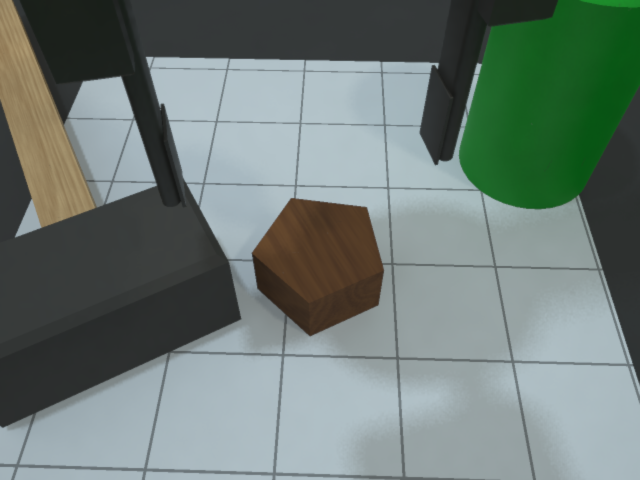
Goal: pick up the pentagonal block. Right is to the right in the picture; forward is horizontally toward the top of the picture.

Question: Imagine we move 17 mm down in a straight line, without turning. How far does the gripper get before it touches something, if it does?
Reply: All the way
